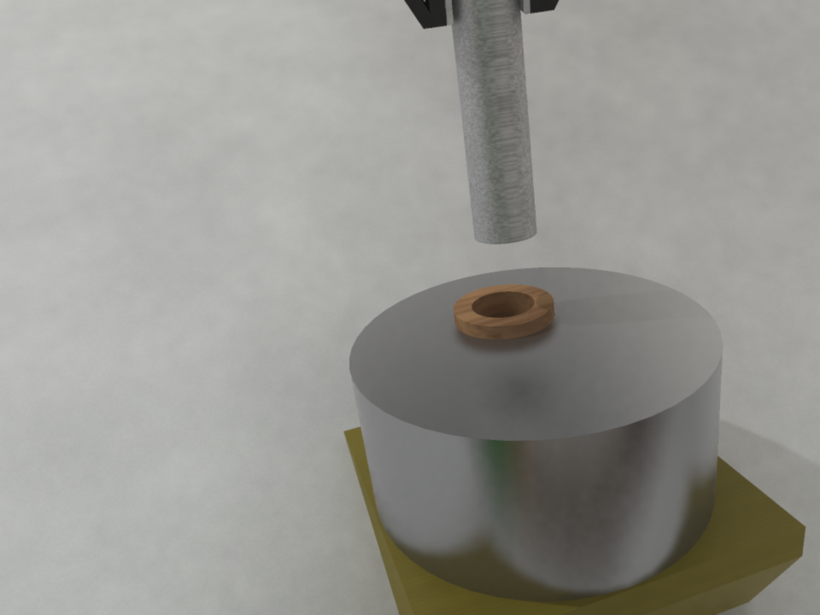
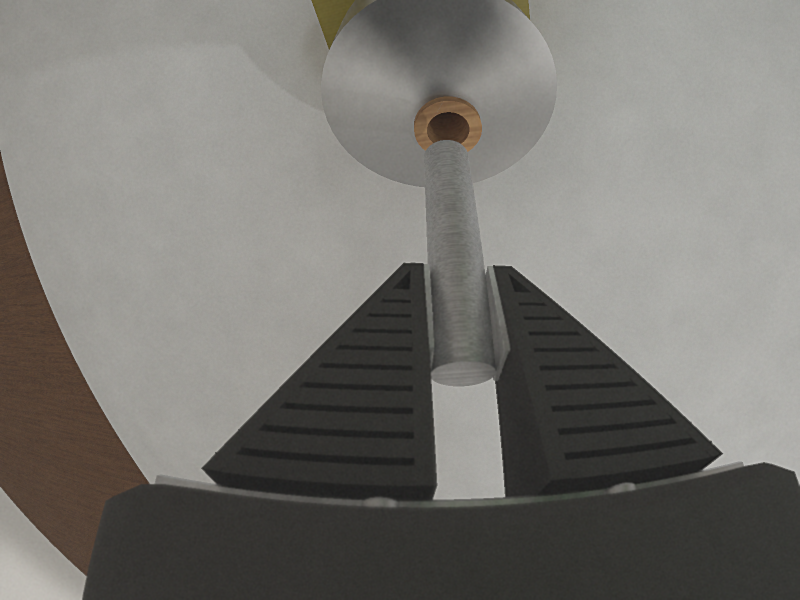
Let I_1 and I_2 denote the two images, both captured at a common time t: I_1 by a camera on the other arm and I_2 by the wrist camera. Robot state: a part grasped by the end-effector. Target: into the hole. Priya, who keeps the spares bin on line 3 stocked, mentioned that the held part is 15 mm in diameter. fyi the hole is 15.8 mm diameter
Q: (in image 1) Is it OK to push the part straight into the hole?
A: Not yet. Swing the part's back end 3° toward the viewer, pivoting on its tip. Shift the part 2.1 mm to the left. Then slide it straight in.
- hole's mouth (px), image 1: (502, 304)
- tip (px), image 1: (505, 234)
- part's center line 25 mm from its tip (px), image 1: (495, 129)
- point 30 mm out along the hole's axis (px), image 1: (492, 187)
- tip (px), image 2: (446, 157)
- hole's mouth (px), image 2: (448, 130)
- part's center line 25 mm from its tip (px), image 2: (451, 210)
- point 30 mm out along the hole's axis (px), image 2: (455, 179)
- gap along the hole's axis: 18.1 mm
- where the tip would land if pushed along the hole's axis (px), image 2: (442, 130)
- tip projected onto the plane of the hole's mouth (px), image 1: (511, 302)

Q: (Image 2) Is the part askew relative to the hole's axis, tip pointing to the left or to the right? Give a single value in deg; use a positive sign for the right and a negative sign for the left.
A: 1
